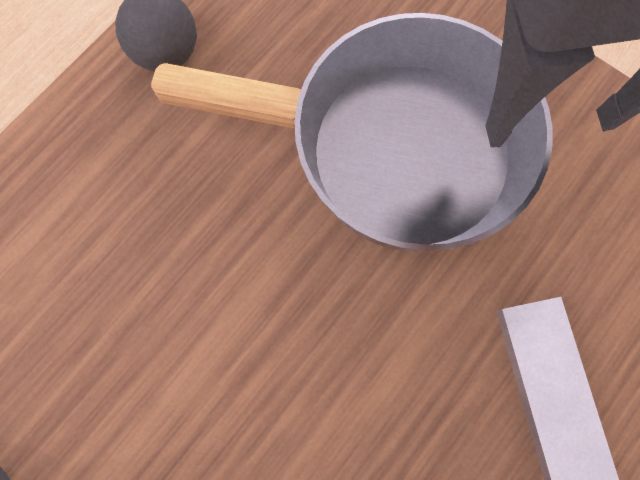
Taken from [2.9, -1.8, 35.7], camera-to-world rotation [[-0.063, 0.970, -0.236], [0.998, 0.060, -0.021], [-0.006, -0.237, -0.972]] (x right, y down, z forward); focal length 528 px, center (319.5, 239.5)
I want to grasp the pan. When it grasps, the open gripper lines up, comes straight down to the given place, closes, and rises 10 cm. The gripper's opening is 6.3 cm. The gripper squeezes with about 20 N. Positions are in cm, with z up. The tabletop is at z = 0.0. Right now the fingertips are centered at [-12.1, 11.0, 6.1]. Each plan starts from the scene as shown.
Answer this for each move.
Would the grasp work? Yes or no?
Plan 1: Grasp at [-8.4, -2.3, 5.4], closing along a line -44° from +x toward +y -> No
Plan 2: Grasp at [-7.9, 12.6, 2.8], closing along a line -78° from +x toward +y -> No
